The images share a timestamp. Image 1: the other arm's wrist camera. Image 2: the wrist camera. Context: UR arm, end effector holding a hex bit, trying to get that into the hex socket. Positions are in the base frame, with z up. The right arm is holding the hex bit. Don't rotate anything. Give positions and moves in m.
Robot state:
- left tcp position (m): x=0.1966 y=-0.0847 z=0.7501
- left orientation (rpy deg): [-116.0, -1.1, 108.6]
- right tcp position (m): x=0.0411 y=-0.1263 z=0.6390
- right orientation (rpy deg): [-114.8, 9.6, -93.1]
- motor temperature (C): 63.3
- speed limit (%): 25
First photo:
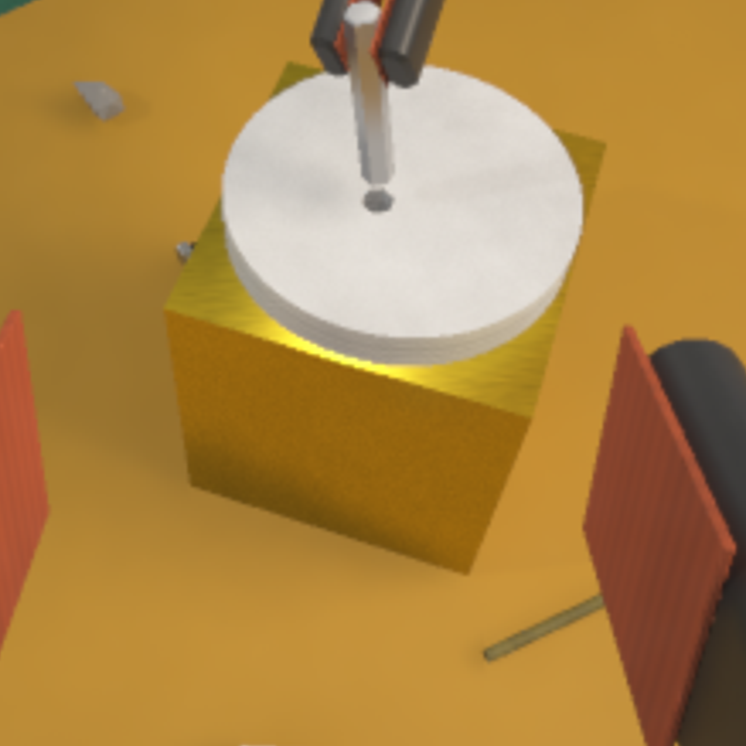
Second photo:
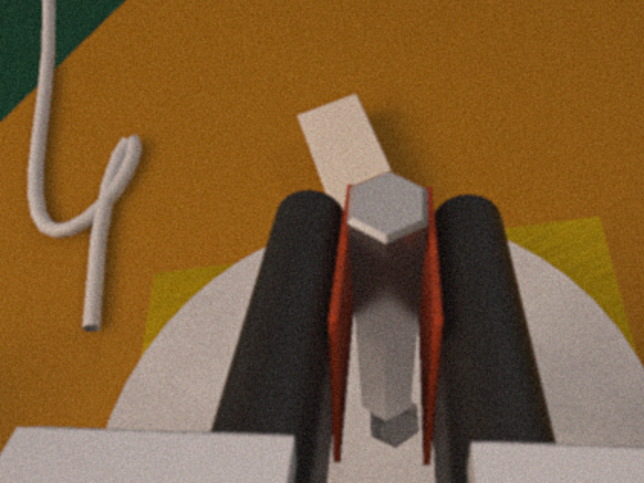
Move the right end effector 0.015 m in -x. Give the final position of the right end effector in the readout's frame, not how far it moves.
x=0.0261 y=-0.1263 z=0.6390
